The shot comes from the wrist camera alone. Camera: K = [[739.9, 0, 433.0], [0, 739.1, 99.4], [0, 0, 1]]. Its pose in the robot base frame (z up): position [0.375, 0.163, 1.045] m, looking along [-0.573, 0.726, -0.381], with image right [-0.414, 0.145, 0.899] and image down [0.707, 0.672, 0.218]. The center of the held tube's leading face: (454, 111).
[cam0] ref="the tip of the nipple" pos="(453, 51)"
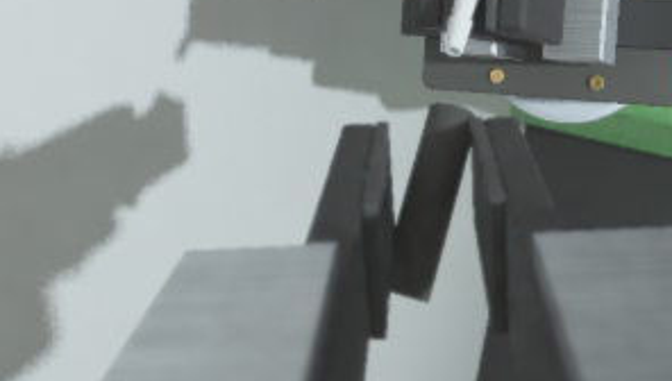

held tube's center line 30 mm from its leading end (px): (410, 269)
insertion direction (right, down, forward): [0.21, -0.86, 0.46]
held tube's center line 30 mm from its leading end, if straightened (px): (418, 266)
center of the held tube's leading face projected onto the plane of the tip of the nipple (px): (465, 60)

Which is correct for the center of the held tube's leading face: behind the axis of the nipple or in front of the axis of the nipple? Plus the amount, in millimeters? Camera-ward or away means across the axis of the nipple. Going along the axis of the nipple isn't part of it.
behind, 2 mm

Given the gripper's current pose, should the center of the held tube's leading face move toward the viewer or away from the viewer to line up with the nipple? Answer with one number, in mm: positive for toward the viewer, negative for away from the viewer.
2

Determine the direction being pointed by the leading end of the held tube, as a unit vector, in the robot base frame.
[-0.92, -0.38, -0.07]

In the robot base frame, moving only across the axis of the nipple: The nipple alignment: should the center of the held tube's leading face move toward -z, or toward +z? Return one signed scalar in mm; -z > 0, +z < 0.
2

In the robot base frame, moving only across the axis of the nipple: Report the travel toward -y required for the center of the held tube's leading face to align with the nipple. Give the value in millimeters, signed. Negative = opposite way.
3

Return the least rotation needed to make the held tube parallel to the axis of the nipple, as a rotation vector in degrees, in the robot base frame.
[3, -5, -9]

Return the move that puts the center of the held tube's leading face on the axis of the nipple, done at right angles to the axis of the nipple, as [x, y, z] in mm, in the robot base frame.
[1.0, -2.8, -1.9]

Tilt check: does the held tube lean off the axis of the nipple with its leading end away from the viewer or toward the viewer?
toward

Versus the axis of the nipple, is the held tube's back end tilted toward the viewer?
no
